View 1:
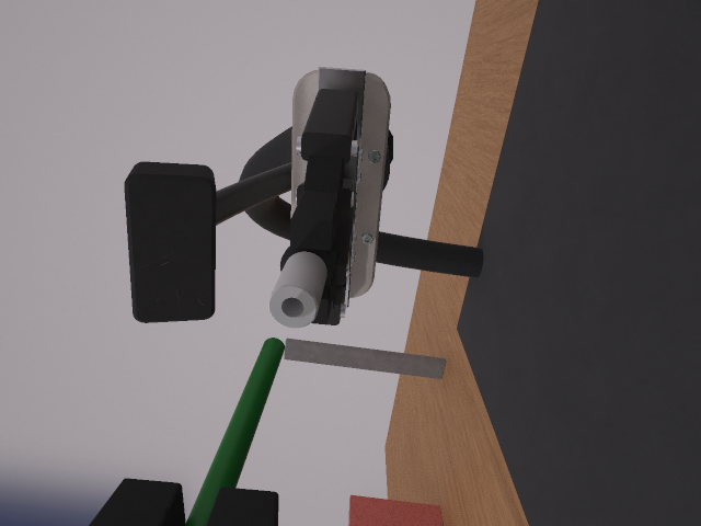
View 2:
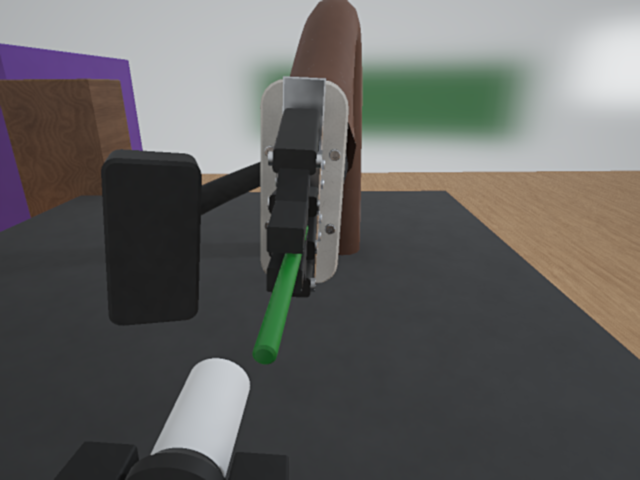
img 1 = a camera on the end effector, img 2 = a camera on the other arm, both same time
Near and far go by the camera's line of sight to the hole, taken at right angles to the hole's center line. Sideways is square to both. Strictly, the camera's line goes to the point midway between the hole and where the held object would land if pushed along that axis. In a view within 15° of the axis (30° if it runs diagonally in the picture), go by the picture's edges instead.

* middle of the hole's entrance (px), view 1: (292, 307)
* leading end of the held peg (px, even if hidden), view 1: (274, 345)
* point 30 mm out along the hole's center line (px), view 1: (255, 408)
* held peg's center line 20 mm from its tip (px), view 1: (247, 415)
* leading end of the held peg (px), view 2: (264, 356)
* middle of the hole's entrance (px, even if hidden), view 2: (220, 381)
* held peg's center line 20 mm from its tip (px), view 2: (280, 298)
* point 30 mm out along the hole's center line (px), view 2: (252, 295)
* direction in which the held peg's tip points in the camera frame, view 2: [-0.06, 0.38, -0.92]
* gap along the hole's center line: 3.8 mm
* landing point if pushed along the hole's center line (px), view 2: (260, 370)
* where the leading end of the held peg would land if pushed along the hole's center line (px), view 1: (278, 335)

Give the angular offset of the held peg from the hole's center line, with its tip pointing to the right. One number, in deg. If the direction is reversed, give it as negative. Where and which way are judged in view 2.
-1

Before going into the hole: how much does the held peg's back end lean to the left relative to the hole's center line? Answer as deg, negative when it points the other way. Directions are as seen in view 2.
-1

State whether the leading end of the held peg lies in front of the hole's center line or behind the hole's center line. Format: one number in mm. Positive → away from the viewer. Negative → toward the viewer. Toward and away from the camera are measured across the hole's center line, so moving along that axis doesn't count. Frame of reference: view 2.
-4.8

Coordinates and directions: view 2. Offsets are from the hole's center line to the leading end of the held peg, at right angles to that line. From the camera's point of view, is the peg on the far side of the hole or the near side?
The near side

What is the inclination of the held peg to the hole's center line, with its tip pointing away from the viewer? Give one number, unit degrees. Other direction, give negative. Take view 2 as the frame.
1

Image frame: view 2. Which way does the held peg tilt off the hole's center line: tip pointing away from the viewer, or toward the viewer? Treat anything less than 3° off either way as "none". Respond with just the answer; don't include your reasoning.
none
